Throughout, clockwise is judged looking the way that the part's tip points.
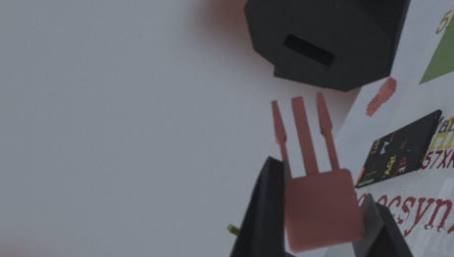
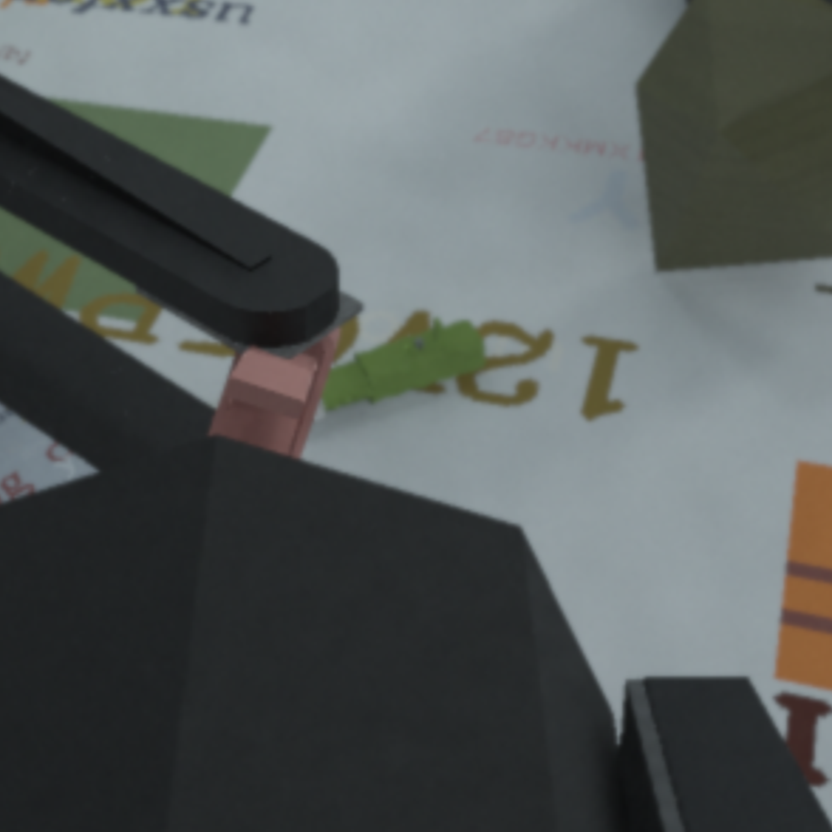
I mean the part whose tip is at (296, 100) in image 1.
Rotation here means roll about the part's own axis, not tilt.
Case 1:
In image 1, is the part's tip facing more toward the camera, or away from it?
Away

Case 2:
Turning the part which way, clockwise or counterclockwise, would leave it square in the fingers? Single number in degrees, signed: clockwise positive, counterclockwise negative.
+18
